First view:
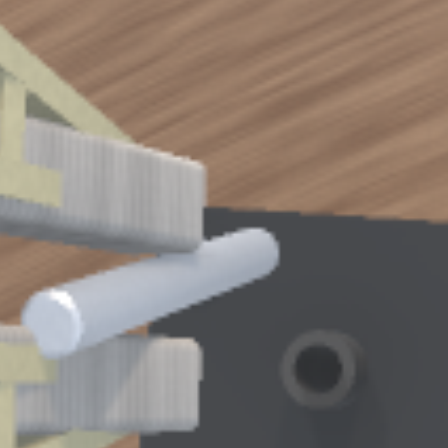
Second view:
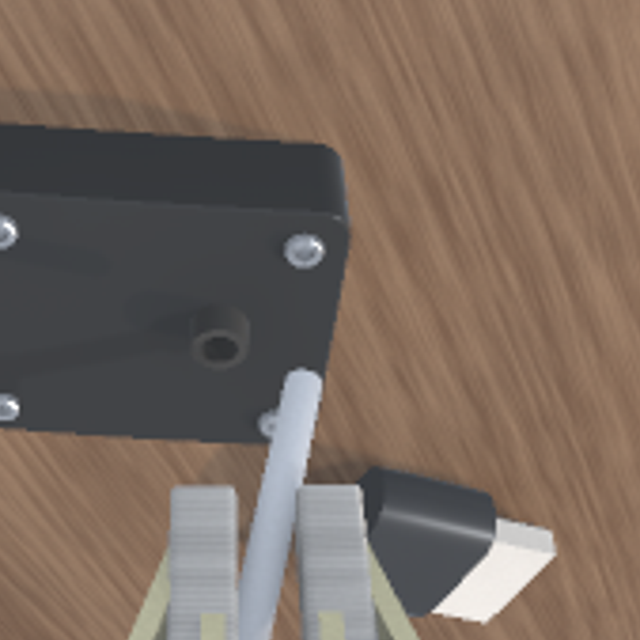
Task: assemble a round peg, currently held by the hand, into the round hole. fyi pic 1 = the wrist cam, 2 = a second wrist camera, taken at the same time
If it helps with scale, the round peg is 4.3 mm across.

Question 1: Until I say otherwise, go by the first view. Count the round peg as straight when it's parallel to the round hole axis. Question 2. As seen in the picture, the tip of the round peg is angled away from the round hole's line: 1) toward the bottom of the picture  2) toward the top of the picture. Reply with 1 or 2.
2

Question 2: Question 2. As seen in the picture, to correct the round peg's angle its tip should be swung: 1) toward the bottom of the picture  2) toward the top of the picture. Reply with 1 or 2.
1

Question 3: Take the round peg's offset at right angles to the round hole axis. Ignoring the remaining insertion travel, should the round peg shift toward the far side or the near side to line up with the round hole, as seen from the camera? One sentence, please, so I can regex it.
It should shift toward the near side.

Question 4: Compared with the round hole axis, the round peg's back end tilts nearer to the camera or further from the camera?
Nearer

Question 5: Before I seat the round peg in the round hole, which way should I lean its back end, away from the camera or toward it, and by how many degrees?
Away from the camera, by 3.3 degrees.
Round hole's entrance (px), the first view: [317, 369]
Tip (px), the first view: [256, 252]
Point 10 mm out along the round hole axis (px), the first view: [282, 366]
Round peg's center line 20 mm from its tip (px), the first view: [172, 281]
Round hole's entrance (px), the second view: [219, 349]
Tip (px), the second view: [304, 379]
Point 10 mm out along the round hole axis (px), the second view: [219, 410]
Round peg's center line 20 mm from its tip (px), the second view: [275, 514]
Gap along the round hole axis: 8 mm
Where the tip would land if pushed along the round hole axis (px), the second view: [301, 330]
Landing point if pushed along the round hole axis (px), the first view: [286, 260]

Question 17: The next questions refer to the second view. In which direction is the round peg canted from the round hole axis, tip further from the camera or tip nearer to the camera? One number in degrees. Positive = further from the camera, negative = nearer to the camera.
-0.8
